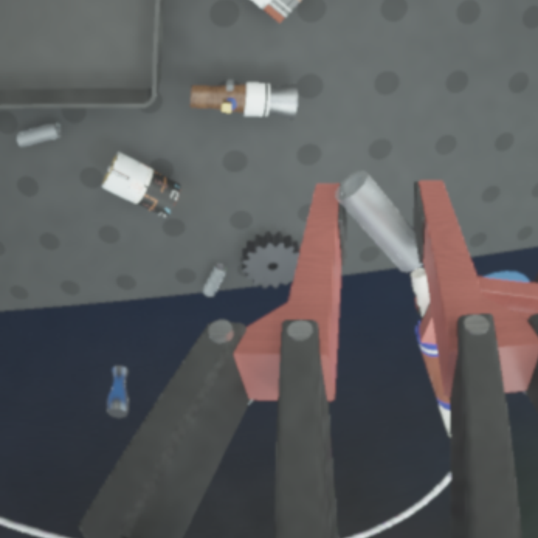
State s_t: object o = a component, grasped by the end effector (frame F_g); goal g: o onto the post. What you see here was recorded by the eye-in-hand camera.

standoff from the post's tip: 16.3 mm
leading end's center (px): (414, 257)
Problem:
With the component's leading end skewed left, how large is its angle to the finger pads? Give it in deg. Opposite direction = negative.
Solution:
-34
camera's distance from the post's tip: 16.0 cm
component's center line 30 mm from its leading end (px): (353, 188)
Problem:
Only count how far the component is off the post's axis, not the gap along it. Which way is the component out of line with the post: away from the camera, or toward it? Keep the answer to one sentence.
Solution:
It is out of line toward the camera.
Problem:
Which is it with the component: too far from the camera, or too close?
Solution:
Too close to the camera, 11.0 mm.
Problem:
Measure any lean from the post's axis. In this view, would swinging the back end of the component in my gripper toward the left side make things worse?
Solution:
Yes
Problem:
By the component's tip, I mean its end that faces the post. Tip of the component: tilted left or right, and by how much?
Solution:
Right by 19°
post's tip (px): (418, 273)
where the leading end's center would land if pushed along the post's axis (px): (425, 295)
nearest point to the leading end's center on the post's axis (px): (408, 236)
